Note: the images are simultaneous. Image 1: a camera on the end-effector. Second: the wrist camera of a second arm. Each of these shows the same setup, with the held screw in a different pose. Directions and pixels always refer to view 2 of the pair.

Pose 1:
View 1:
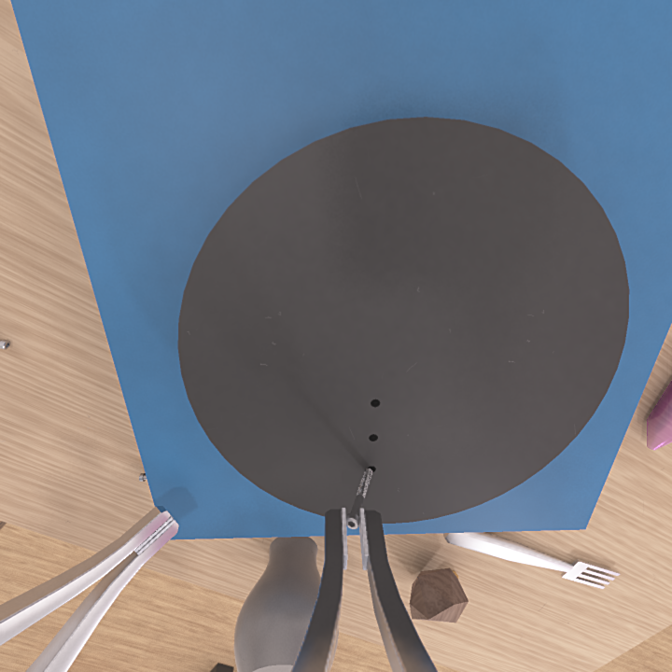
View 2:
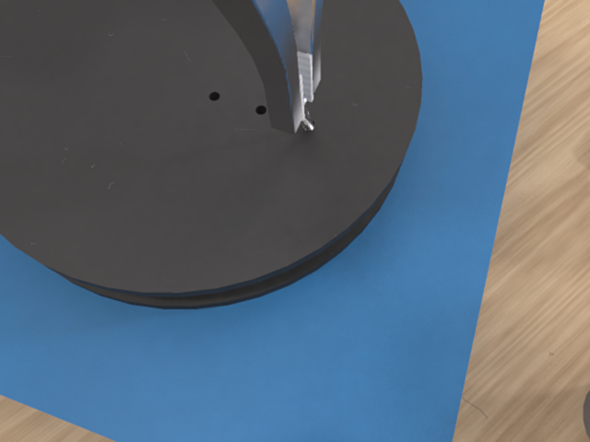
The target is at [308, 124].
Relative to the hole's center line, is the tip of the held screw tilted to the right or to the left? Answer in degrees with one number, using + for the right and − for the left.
8

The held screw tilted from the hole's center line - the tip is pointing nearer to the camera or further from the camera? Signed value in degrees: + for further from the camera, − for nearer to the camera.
18

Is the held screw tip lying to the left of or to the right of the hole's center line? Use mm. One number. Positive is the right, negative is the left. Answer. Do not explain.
0.1
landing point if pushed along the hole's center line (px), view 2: [308, 127]

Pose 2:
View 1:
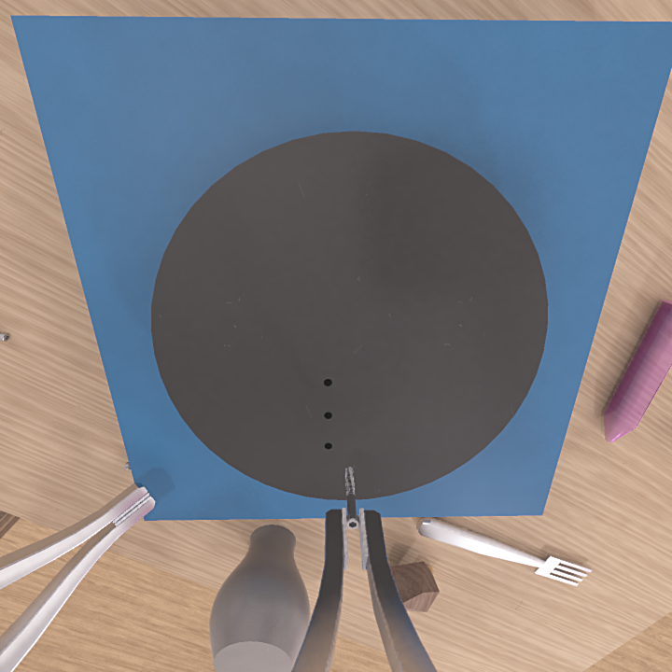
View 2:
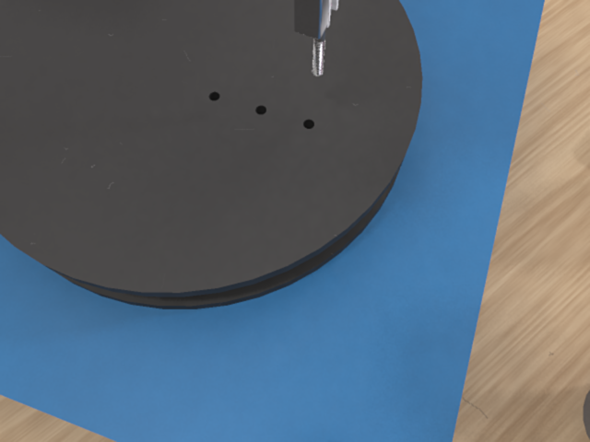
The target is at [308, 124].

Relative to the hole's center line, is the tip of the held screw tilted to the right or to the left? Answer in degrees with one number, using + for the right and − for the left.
0

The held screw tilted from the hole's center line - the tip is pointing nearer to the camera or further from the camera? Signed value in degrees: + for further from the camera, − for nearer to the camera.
0

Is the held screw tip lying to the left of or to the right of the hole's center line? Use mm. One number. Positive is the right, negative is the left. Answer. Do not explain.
1.8
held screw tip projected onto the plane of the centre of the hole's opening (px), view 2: [316, 102]

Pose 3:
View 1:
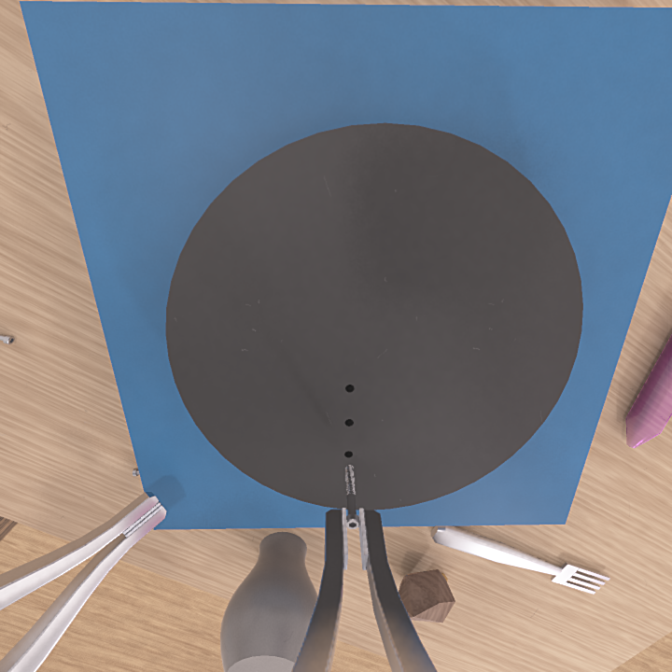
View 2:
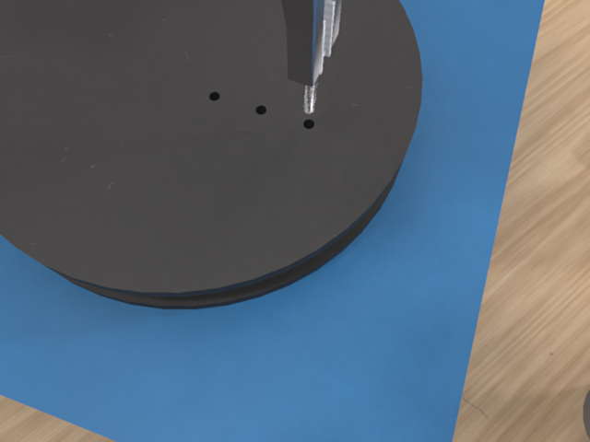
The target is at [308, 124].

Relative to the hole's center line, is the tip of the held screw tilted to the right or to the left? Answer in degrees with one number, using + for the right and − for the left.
-3

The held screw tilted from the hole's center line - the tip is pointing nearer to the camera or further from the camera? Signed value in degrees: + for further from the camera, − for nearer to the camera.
1

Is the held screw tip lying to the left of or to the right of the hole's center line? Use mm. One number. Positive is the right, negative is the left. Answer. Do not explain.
-0.1
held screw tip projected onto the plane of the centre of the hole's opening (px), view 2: [308, 124]

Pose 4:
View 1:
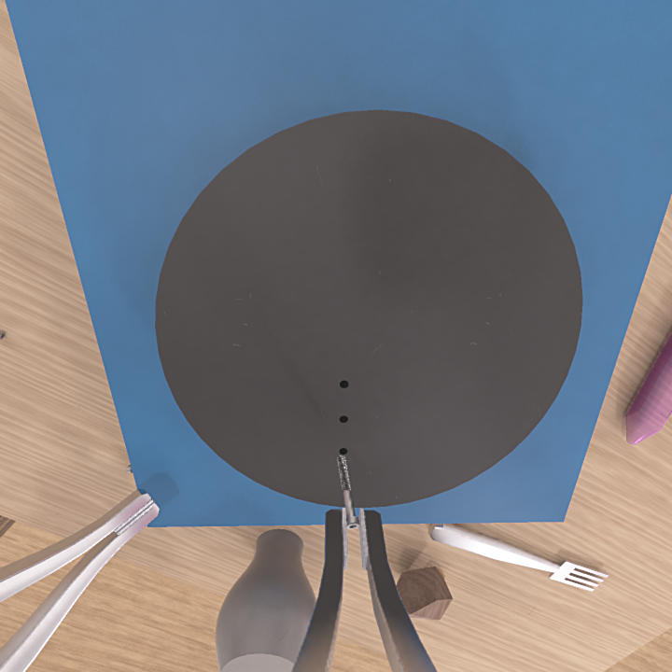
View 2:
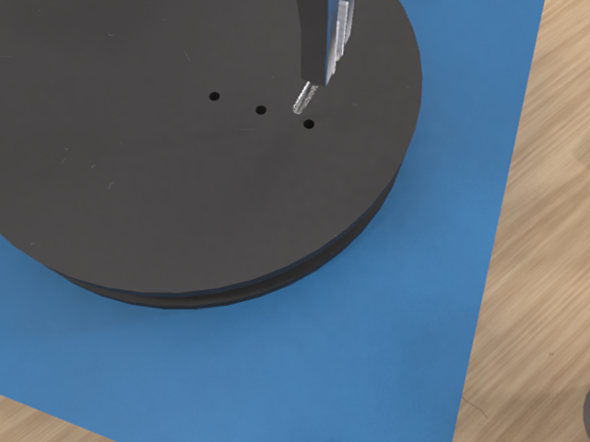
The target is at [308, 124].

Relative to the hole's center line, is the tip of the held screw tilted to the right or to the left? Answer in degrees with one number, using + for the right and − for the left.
-20

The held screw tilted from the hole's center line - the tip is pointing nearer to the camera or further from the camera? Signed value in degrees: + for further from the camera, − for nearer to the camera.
-1

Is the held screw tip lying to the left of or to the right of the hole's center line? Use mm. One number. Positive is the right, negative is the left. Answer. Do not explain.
-3.4
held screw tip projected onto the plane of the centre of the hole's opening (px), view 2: [297, 124]
